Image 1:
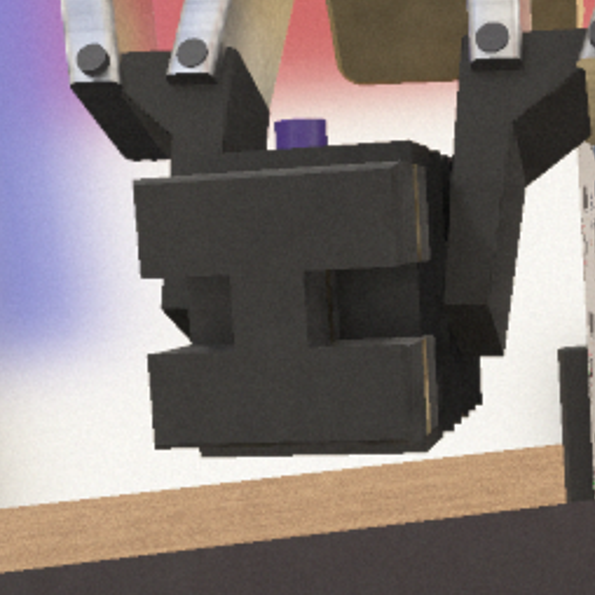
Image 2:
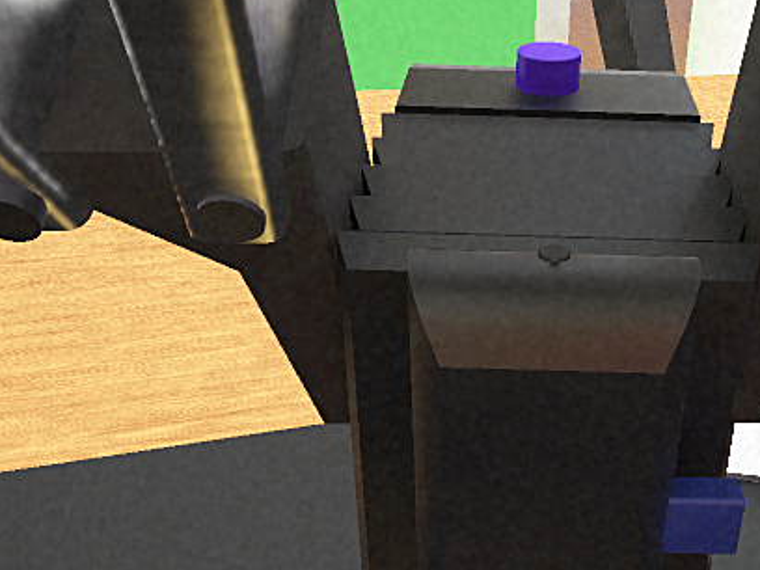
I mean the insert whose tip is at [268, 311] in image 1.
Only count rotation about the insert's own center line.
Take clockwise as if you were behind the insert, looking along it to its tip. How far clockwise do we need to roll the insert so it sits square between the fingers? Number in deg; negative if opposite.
-2
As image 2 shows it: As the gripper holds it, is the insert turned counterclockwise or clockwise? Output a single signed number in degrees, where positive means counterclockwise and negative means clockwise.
-2
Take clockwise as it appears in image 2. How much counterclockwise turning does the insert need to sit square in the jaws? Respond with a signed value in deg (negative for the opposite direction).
2
